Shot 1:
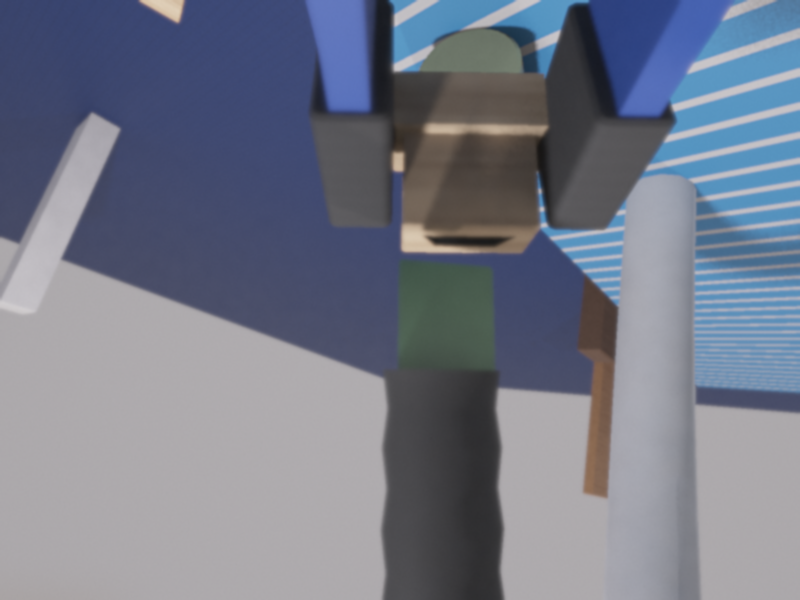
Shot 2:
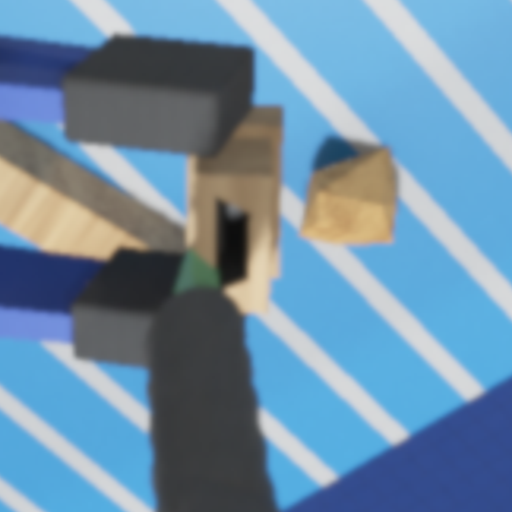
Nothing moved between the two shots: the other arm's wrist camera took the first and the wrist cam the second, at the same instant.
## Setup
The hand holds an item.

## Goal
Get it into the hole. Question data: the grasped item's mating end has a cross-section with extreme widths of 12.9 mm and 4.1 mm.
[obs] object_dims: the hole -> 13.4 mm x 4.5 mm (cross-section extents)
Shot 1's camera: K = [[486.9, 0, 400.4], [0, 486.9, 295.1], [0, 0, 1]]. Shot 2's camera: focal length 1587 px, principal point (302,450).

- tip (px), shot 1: (441,266)
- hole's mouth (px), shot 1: (467,241)
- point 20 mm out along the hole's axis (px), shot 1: (470,381)
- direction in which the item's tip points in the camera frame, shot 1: [0.01, -0.98, 0.17]
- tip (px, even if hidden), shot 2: (190,295)
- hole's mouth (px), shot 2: (232,247)
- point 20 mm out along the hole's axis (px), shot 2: (229,315)
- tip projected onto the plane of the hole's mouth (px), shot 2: (191,277)
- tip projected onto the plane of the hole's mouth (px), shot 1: (440,227)

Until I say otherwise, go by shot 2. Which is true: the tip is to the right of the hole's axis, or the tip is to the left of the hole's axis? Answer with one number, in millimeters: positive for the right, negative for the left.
-5

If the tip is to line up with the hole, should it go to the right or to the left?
right

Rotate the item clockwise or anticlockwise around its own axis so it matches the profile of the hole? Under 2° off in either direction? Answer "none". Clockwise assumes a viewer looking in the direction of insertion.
anticlockwise

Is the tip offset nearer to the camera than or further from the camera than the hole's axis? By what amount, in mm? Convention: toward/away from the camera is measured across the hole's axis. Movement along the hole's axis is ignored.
further, 5 mm

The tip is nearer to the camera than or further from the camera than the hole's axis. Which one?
further

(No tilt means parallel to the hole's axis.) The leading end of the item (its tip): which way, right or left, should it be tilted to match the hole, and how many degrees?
Right, 5.0°

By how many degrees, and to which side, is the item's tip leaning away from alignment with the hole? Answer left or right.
5.0 degrees, left

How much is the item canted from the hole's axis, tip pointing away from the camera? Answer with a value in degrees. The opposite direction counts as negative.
0.5

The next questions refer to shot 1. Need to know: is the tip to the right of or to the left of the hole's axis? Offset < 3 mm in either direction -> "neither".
left

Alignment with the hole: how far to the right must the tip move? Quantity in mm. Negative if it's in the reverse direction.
4

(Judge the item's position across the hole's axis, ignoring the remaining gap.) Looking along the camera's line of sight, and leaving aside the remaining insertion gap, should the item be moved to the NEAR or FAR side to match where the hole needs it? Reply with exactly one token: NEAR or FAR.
FAR
